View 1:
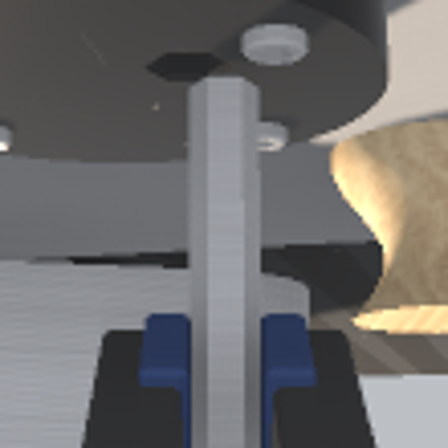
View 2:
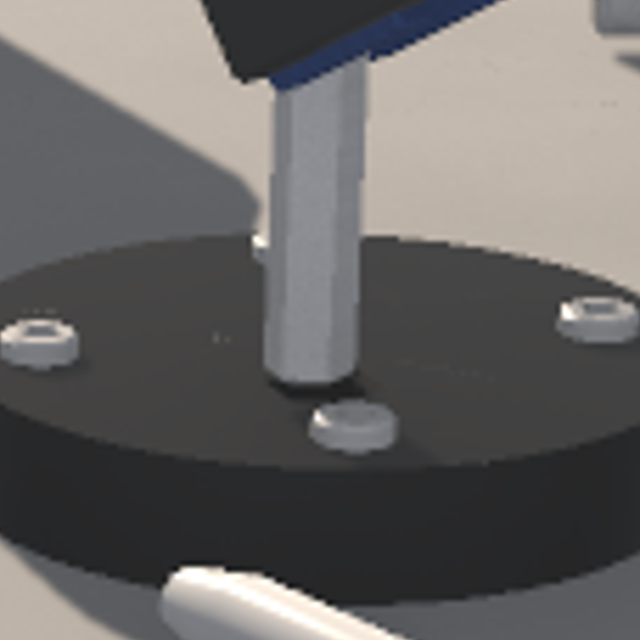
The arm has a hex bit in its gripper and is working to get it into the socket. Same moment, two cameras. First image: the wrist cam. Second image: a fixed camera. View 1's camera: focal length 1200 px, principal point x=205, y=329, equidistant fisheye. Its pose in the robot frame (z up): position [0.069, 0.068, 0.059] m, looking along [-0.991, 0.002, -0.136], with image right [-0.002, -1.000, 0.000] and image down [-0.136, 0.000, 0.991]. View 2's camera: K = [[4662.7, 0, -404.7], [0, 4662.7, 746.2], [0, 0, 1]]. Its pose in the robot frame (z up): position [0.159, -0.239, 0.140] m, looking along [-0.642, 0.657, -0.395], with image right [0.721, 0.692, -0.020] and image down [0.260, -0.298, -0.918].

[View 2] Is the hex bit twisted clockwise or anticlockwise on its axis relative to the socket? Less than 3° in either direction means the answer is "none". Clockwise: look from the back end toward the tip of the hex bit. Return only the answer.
none
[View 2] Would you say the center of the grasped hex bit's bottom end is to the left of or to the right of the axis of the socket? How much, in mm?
1.4 mm left
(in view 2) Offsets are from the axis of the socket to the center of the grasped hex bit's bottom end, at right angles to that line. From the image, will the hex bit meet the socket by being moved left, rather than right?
No
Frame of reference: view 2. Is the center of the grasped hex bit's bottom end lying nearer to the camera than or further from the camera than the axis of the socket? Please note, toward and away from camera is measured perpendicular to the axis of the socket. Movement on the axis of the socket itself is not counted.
Nearer
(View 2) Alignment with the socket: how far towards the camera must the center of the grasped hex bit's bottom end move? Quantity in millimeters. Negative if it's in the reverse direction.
-3.9
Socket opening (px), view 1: x=188, y=67
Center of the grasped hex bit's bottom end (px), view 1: x=224, y=83
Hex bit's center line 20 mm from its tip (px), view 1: x=224, y=261
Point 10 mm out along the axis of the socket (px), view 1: x=188, y=153
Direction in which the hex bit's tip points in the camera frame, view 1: [0.00, -0.99, 0.14]
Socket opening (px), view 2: x=324, y=385
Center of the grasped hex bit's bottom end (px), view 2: x=308, y=373
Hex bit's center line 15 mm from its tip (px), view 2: x=316, y=199
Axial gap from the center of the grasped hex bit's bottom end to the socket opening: 2.3 mm
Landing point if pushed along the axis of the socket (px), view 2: x=307, y=399
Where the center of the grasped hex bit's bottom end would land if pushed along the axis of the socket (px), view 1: x=224, y=64
